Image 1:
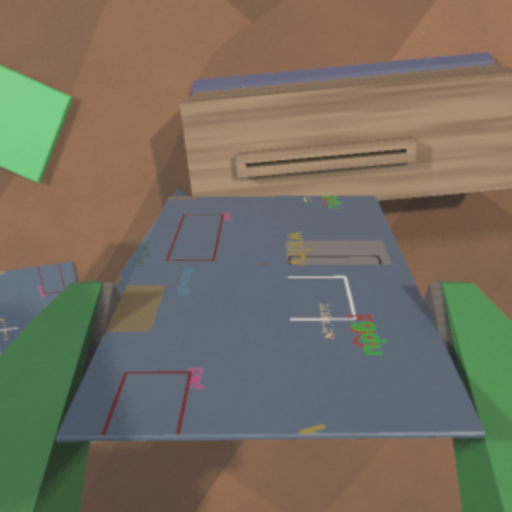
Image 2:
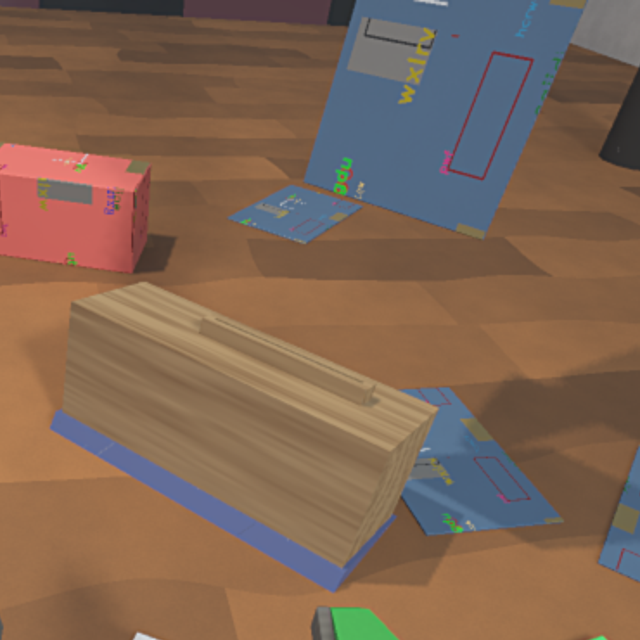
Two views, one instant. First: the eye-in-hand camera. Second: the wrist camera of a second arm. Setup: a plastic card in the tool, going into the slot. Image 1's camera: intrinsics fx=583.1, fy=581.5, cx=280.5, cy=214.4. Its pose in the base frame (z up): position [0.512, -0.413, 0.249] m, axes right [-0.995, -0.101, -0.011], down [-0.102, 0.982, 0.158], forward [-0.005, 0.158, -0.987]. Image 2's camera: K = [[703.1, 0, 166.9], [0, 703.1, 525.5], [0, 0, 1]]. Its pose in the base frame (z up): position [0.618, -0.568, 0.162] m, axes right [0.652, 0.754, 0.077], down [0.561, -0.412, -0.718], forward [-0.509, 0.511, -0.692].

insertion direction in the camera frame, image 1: [0.00, -0.29, 0.96]
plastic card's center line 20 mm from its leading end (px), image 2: (417, 125)
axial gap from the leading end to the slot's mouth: 47 mm
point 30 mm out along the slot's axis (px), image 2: (312, 253)
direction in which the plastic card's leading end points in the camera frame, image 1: [-0.01, -0.38, 0.92]
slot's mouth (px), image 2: (285, 349)
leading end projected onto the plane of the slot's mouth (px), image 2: (333, 371)

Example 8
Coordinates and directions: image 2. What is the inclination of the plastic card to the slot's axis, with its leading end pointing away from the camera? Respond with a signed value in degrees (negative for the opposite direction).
-5

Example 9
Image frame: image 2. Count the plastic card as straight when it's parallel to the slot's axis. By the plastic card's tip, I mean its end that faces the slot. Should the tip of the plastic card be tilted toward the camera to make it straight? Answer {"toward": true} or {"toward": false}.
{"toward": false}
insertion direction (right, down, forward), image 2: [-0.16, 0.78, 0.60]
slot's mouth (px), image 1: (325, 158)
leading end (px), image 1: (271, 197)
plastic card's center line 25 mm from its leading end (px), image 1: (271, 236)
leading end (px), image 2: (387, 209)
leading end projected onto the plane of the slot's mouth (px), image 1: (273, 161)

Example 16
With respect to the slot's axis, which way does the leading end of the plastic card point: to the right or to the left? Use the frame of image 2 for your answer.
left
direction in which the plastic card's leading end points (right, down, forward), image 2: [-0.21, 0.82, 0.53]

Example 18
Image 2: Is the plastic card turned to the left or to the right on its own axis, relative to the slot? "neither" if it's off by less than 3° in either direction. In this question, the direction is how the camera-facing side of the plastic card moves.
left

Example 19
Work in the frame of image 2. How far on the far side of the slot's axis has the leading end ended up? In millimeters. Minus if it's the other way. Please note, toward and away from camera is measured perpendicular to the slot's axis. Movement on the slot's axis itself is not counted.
-7

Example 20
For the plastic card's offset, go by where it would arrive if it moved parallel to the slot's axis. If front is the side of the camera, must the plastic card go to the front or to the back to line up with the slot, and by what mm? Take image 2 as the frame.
To the back, 7 mm.
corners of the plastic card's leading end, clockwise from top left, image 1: (173, 196), (369, 195), (369, 198), (174, 199)
